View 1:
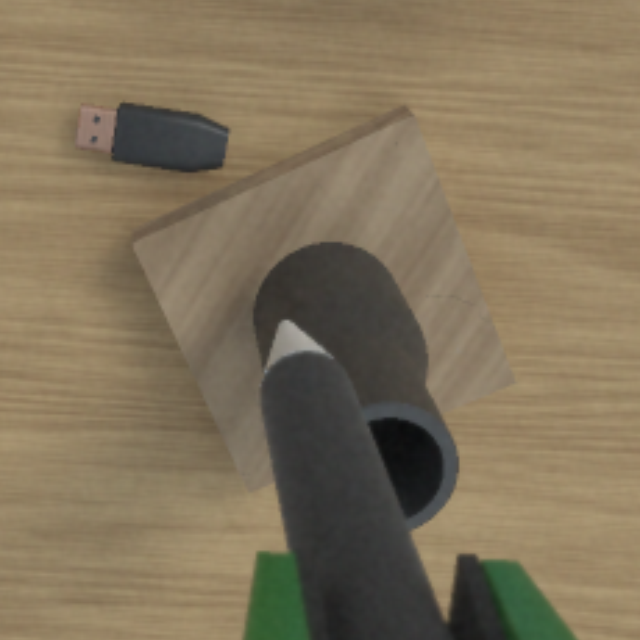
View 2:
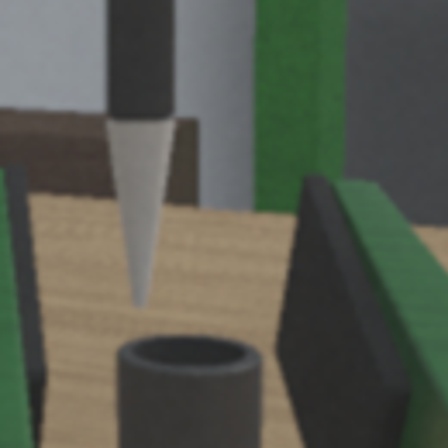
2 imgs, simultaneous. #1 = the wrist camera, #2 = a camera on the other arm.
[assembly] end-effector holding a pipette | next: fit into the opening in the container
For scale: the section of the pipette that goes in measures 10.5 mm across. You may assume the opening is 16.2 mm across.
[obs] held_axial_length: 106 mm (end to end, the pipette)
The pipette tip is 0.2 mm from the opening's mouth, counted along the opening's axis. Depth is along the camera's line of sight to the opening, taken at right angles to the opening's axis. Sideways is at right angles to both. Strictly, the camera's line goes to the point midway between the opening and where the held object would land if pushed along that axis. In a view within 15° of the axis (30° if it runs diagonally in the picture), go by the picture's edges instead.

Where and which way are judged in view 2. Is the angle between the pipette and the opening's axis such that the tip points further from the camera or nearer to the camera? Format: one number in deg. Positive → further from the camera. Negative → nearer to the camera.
-3
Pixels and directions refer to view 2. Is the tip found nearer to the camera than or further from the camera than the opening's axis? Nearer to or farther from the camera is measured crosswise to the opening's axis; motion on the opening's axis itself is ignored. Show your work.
View 2: tip at (139, 306), opening at (188, 351)
View 1: tip at (286, 327), opening at (385, 471)
Let g be the gap along the axis, d the offset away from view 2's camera, and s the offset to the right in view 2
s ≈ -7.2 mm
In view 2 it looks 6.7 mm out along the axis: 0.96 g + 0.27 d = 6.7
In view 1 it looks -22.7 mm out along the axis: 0.41 g - 0.91 d + 0.05 s = -22.7
Solving: g = 0.1 mm, d = 24.6 mm
So: Further
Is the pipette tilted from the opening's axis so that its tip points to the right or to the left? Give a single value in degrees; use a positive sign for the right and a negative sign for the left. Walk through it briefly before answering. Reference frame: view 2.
Tip at (139, 306)
30 mm back along its center line: (140, 115)
If it were straight, that would be at (139, 116)
The difference has a component of 0.8 px to the right
At about 6.56 px/mm, that's 0.8 / 6.56 = 0.1 mm
Its back end leans asin(0.1 / 30) = 0° that way
So: 0
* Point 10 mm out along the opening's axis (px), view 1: (396, 500)
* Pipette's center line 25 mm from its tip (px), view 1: (301, 382)
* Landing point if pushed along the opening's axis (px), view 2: (139, 307)
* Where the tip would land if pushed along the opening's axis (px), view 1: (286, 327)
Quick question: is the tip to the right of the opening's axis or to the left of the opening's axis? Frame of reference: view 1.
Left
